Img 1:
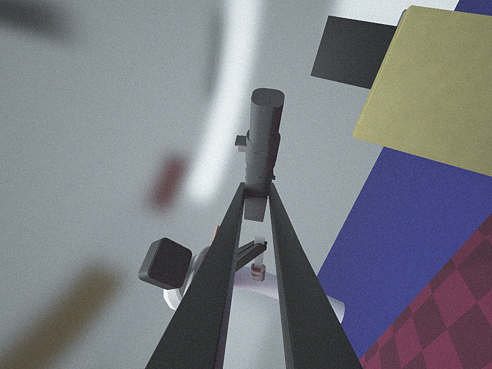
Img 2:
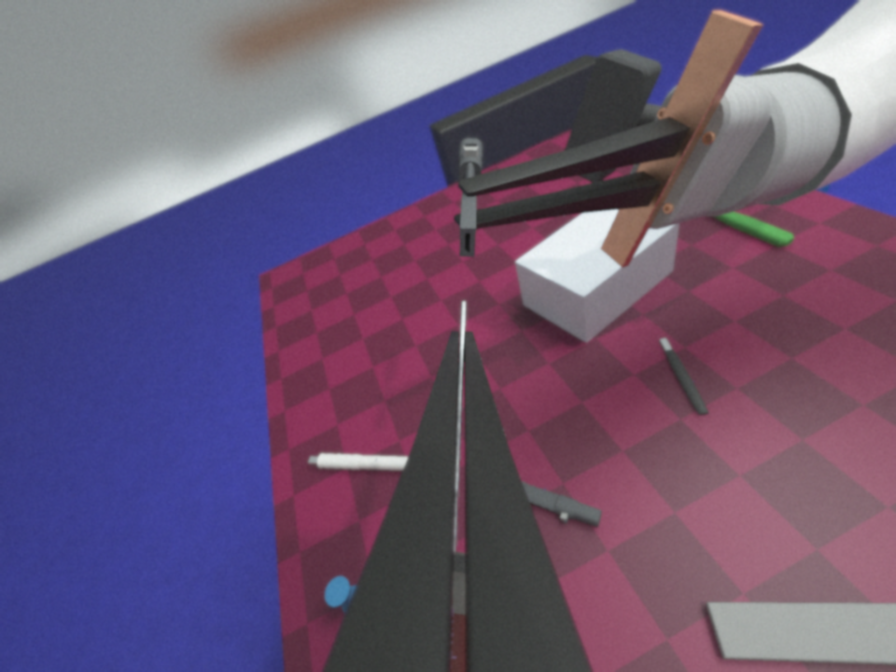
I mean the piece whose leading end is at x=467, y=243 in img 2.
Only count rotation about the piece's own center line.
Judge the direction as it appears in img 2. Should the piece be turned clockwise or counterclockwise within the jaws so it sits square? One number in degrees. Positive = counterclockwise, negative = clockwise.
-7
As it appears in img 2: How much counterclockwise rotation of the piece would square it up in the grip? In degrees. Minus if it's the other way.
-7
